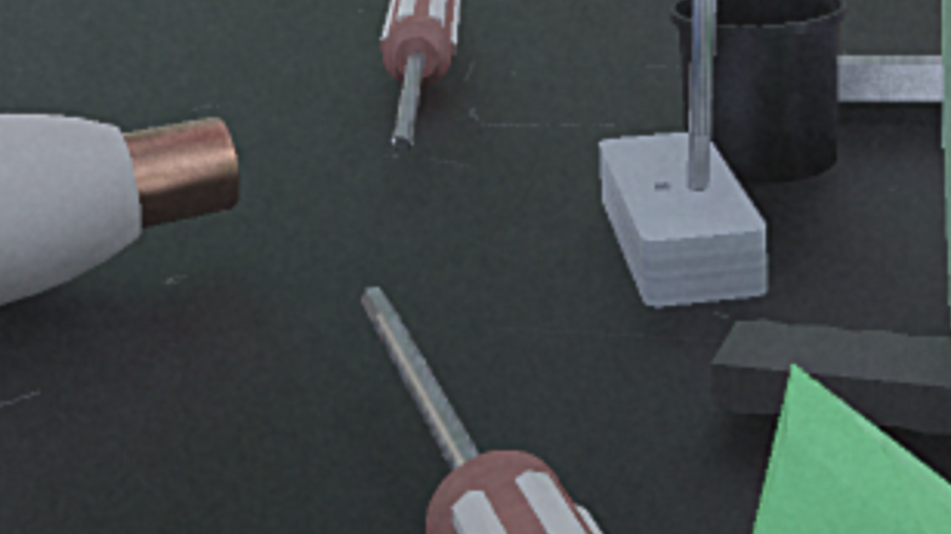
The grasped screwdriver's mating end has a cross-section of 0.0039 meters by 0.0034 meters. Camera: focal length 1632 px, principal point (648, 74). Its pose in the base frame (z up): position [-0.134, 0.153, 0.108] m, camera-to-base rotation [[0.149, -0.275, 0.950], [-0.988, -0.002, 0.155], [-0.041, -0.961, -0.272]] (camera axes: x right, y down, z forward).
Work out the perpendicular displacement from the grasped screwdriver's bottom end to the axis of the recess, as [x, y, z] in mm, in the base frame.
[1.7, 6.5, 0.0]
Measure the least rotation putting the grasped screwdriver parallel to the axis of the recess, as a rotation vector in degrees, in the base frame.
[-3, -5, 0]
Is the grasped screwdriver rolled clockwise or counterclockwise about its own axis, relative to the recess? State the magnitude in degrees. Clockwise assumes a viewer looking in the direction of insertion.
Can't tell exactly from this view: probably between 43 degrees clockwise and 21 degrees counterclockwise. A closer look or another angle would help.
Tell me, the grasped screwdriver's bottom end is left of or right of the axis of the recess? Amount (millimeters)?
Right, 6.2 mm
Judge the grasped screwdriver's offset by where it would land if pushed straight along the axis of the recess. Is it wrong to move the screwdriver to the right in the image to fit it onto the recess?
Yes
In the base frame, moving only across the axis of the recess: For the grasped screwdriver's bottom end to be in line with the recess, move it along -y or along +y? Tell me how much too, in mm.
+y, 6.5 mm
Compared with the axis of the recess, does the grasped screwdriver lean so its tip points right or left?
Left
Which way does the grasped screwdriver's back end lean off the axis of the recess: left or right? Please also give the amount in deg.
Right, 4 degrees
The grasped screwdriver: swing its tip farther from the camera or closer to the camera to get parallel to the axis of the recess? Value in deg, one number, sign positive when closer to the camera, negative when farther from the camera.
-5
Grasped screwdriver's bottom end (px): (698, 188)
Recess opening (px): (662, 186)
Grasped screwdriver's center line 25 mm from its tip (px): (702, 47)
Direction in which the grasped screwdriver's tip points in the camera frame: [-0.03, 0.98, 0.19]
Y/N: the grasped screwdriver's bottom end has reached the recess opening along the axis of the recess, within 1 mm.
Yes
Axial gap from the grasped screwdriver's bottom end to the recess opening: 0.3 mm
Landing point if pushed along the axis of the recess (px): (698, 190)
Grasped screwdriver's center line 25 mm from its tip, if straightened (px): (693, 49)
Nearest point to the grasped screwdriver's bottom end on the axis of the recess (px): (662, 185)
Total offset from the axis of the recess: 6.7 mm
